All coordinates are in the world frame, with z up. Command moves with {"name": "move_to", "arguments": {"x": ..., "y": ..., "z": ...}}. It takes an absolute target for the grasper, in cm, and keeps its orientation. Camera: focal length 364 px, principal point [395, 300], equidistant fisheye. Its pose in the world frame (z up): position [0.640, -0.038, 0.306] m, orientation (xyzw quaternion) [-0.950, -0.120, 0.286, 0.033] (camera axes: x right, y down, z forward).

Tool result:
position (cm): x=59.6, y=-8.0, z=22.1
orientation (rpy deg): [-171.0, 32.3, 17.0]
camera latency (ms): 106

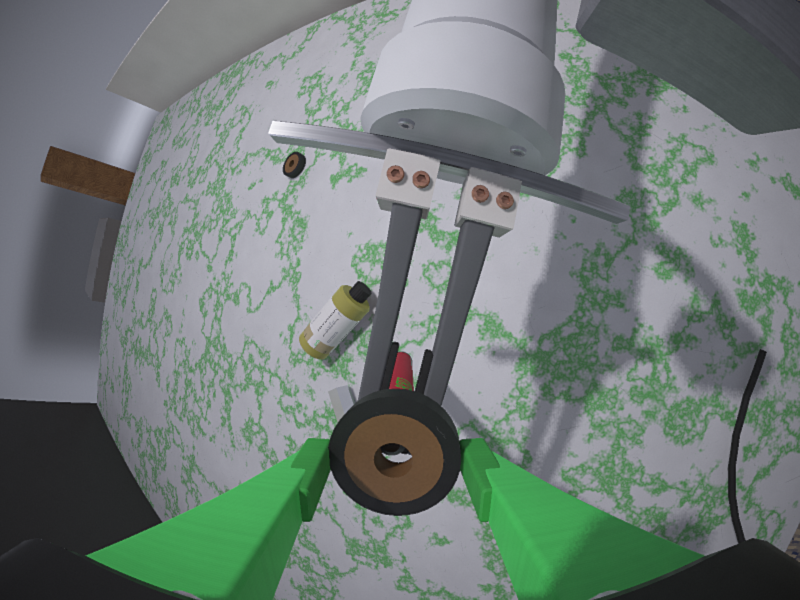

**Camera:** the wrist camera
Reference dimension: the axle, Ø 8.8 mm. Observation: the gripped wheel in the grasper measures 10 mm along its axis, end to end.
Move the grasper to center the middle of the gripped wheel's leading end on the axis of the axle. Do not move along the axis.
{"name": "move_to", "arguments": {"x": 59.4, "y": -8.1, "z": 22.2}}

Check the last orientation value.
[-171.0, 32.3, 17.0]

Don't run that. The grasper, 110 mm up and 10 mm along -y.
{"name": "move_to", "arguments": {"x": 59.6, "y": -9.0, "z": 33.1}}
